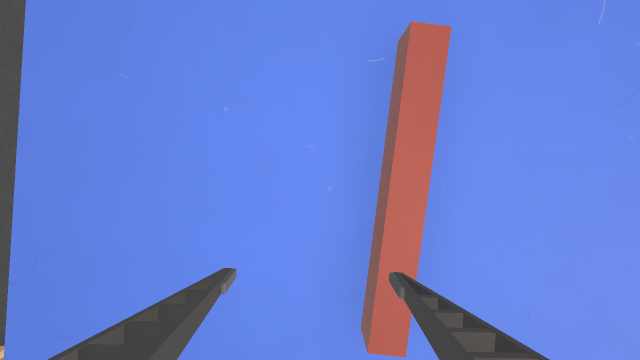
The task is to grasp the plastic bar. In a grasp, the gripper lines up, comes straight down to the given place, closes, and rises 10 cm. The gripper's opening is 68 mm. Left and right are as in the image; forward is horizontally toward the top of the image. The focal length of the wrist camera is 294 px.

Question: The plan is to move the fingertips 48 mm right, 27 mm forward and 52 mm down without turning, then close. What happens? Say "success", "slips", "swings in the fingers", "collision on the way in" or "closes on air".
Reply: success

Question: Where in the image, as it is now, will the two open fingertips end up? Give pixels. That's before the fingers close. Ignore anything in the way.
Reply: (336, 198) and (445, 201)

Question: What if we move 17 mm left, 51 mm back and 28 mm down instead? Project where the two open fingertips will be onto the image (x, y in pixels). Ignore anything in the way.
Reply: (220, 345) and (345, 347)

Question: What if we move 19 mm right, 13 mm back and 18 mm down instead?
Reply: (284, 285) and (417, 288)

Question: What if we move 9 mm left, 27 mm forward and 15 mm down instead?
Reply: (226, 207) and (364, 211)

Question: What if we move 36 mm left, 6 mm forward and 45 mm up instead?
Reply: (67, 311) and (303, 316)

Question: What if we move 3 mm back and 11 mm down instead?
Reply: (243, 270) and (384, 273)

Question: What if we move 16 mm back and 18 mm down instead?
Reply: (246, 289) and (379, 293)
